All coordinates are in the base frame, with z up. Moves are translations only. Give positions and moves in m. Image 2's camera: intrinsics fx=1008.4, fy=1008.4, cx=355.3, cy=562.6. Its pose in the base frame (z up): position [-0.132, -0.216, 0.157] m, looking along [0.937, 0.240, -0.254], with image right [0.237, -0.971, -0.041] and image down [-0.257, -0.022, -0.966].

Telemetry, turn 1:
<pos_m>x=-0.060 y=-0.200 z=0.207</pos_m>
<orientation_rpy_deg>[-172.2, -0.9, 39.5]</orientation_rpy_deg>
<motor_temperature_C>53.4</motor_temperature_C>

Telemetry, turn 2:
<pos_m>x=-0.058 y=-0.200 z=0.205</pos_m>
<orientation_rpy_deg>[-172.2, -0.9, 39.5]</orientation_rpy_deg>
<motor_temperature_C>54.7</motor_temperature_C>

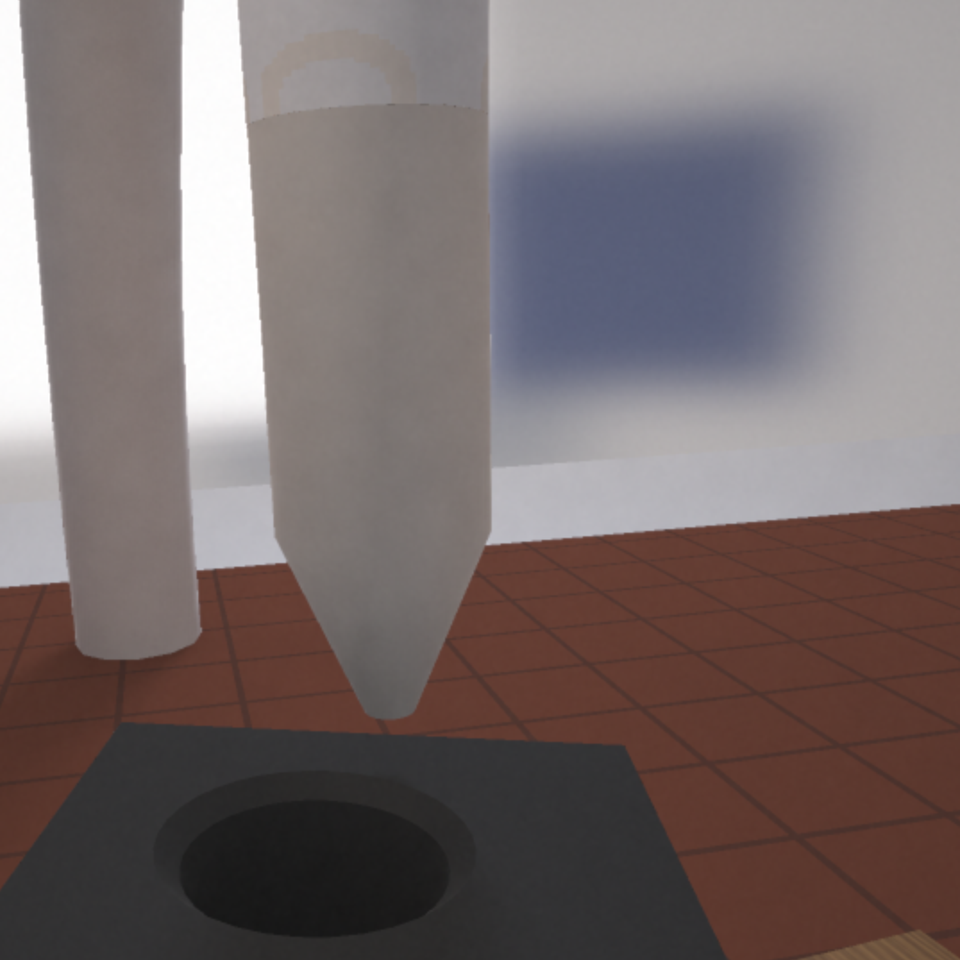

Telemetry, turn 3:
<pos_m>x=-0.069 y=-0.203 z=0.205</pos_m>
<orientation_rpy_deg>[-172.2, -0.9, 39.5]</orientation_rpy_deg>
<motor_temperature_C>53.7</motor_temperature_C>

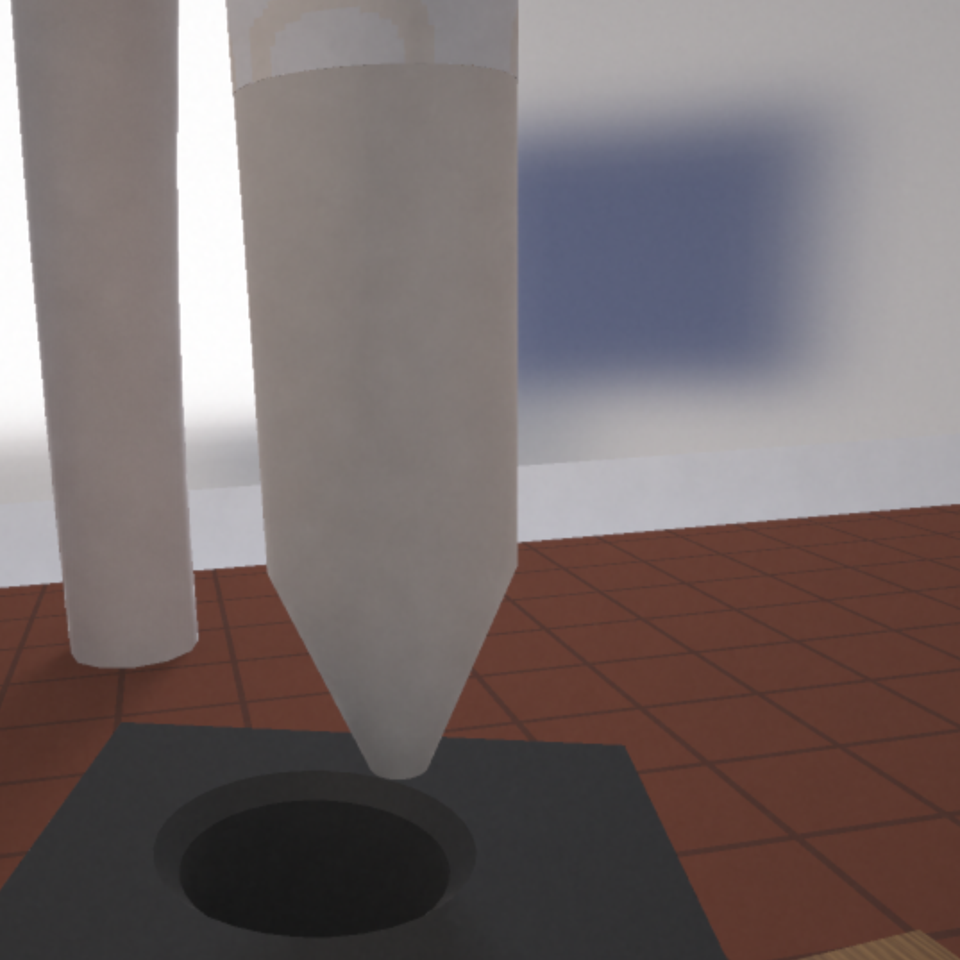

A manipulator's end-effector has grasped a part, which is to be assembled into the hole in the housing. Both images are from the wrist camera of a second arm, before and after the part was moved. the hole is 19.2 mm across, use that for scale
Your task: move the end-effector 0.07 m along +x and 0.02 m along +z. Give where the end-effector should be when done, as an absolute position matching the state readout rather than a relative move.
x=0.001 y=-0.203 z=0.225
